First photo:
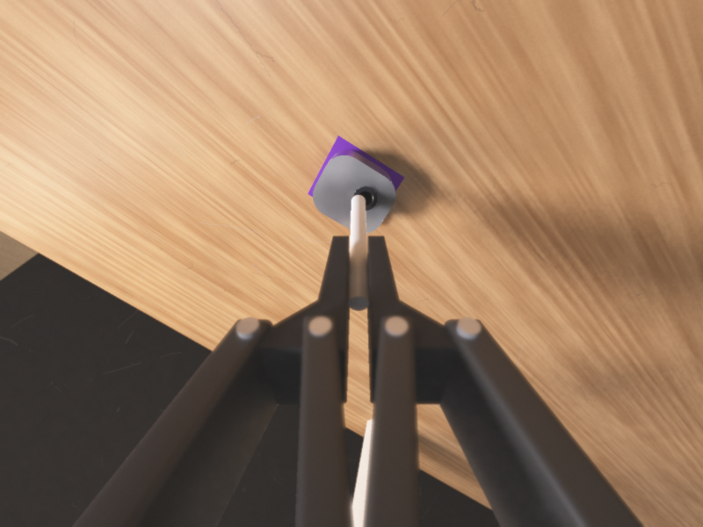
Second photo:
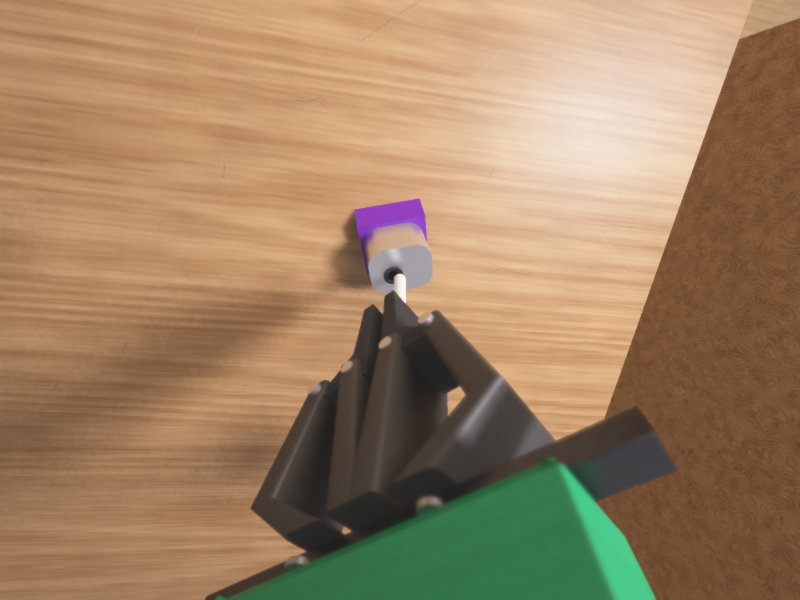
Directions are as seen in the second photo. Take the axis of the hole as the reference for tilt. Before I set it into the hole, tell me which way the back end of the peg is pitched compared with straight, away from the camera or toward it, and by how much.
Toward the camera by 12.2°
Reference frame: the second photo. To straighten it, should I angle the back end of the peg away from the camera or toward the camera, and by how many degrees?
Away from the camera, 12.2 degrees
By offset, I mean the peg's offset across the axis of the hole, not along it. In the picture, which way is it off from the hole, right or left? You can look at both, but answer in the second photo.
right
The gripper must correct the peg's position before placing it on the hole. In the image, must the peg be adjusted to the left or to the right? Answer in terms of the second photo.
To the left
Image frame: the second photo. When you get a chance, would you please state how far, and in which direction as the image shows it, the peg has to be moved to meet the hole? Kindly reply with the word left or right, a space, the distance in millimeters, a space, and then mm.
left 2.7 mm
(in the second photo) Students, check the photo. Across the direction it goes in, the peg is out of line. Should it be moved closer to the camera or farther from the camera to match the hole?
Farther
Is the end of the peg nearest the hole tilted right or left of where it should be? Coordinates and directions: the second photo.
right
